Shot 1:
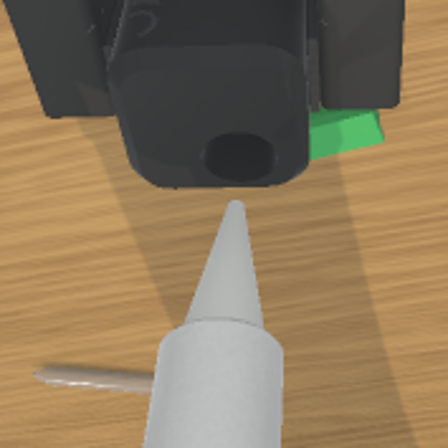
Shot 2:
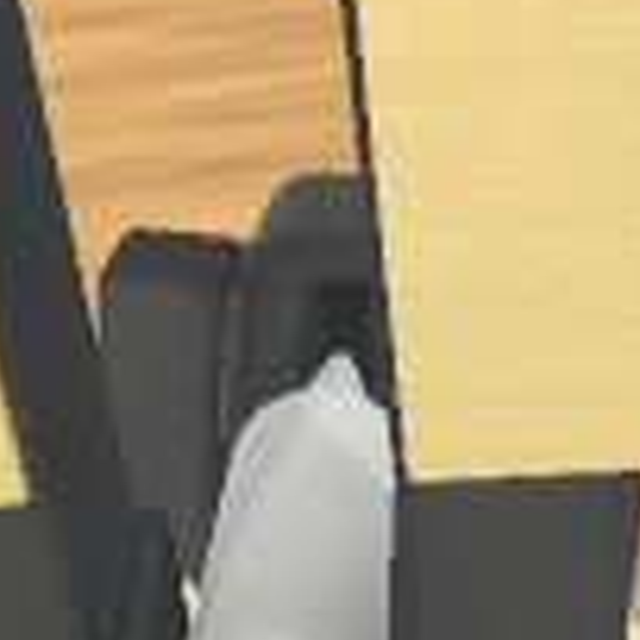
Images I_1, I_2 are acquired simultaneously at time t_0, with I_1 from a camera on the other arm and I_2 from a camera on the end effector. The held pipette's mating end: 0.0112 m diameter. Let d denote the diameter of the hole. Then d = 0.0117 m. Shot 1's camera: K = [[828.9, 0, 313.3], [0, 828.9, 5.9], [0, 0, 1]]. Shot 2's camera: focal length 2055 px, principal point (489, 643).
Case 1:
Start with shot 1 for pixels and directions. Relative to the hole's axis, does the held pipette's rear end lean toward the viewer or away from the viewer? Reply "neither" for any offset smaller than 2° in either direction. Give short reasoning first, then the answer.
If it were straight, the held pipette would be seen about 54° from end-on
It's seen about 51° from end-on
Its rear end leans 54 - 51 = 3° toward the viewer, so its tip points away from the viewer
=> toward
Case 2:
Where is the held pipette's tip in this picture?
(236, 204)
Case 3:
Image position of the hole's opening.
(239, 157)
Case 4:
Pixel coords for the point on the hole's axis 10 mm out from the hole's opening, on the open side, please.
(235, 212)
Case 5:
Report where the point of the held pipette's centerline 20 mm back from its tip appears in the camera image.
(223, 330)
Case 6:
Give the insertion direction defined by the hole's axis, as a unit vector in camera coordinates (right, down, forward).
[-0.01, -0.64, 0.76]
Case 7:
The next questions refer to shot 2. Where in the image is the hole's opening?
(346, 336)
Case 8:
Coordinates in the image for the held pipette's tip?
(340, 365)
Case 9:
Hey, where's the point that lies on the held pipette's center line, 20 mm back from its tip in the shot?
(327, 457)
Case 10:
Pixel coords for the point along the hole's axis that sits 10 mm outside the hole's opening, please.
(339, 372)
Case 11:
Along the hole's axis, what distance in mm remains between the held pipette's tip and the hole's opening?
8.6 mm
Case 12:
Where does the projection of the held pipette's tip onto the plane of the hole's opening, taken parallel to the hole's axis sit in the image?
(346, 334)
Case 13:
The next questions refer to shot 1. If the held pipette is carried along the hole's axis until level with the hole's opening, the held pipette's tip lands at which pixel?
(239, 158)
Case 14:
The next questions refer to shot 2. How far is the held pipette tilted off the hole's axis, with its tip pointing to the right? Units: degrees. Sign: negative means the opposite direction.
-1
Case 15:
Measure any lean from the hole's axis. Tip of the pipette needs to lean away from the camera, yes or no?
Yes
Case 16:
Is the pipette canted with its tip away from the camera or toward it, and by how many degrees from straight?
Tip toward the camera, 3°
